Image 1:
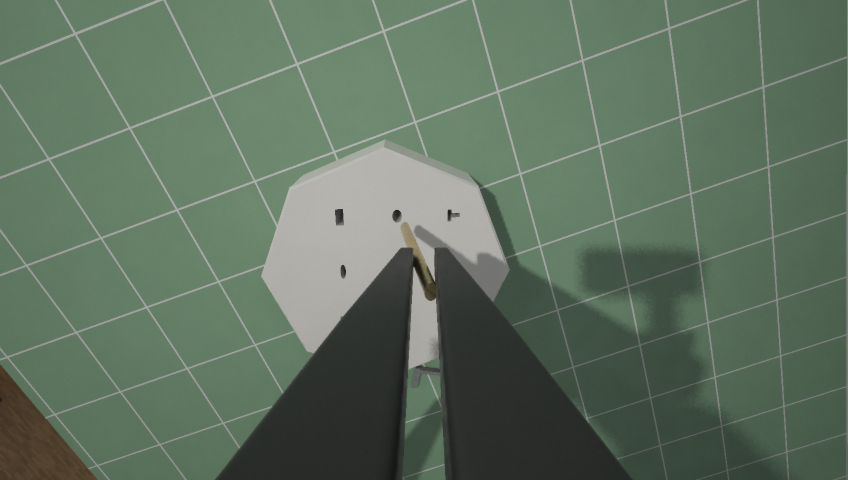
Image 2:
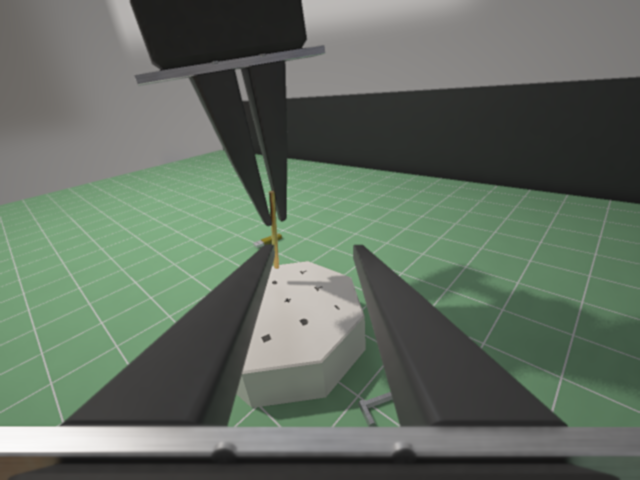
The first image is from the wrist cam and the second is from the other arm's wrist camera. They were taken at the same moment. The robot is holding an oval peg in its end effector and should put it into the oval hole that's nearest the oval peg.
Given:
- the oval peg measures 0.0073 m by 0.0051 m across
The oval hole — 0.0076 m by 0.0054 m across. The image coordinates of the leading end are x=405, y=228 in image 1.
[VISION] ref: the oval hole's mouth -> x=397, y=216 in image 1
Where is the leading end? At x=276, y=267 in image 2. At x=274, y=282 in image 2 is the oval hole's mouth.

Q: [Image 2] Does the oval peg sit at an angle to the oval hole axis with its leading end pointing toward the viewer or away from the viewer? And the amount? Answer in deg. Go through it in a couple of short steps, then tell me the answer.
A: If it were straight, the oval peg would be seen about 58° from end-on
It's seen about 60° from end-on
Its back end leans 60 - 58 = 2° away from the viewer, so its leading end points toward the viewer
Answer: toward, 2°

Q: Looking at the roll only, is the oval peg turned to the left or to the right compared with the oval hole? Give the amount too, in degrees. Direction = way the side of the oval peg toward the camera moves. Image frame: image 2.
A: 0°

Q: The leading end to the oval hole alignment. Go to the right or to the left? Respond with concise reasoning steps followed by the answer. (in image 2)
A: Leading end at x=276, y=267, oval hole at x=274, y=282
Gap along the axis ≈ 17.5 mm
Pushed straight in, it lands at x=279, y=281
Its miss has a component of 4.5 px to the right
Scale that way ≈ 1.01 px/mm
Offset = 4.5 / 1.01 = 4.5 mm
Answer: left

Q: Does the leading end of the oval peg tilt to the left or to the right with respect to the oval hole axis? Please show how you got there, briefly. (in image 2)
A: Leading end at x=276, y=267
50 mm back along its center line: x=273, y=219
If it were straight, that would be at x=267, y=220
The difference has a component of 5.6 px to the right
At about 1.12 px/mm, that's 5.6 / 1.12 = 5.0 mm
Its back end leans asin(5.0 / 50) = 6° that way, so its leading end points to the left
Answer: left

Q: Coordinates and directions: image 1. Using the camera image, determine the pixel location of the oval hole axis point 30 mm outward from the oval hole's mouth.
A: x=397, y=233

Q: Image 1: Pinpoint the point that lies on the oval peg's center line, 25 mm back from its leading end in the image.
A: x=411, y=244

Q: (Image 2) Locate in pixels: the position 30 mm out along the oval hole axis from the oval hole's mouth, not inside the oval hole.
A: x=269, y=256

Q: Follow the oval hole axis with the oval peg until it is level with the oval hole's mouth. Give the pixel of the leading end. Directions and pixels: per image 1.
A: x=404, y=219

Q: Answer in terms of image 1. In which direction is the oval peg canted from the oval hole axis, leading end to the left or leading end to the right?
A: left

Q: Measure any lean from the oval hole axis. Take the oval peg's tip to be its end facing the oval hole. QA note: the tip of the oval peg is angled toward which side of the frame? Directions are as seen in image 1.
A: Left

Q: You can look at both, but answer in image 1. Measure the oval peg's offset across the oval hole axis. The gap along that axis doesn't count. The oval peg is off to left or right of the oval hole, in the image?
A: Right
